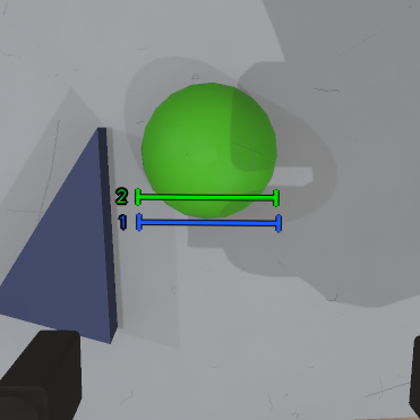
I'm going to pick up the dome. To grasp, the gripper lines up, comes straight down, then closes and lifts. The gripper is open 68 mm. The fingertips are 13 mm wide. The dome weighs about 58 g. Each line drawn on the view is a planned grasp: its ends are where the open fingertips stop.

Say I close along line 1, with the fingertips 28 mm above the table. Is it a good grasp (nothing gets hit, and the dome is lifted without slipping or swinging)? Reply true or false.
false
